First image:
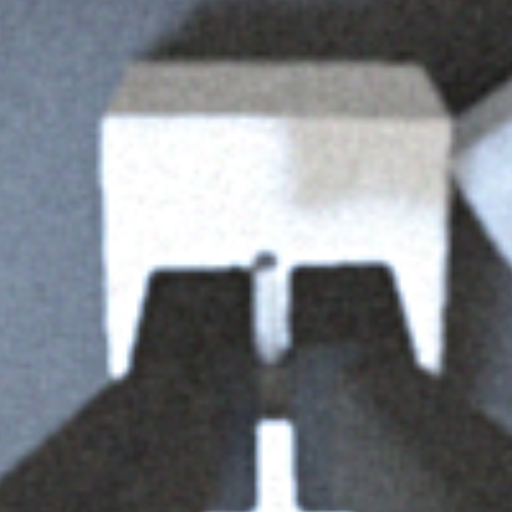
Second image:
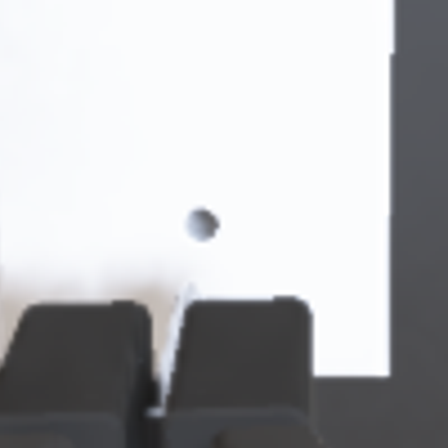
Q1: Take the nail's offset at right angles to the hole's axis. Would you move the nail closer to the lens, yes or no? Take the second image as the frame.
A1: Yes

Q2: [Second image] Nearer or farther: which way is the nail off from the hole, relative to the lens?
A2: Farther
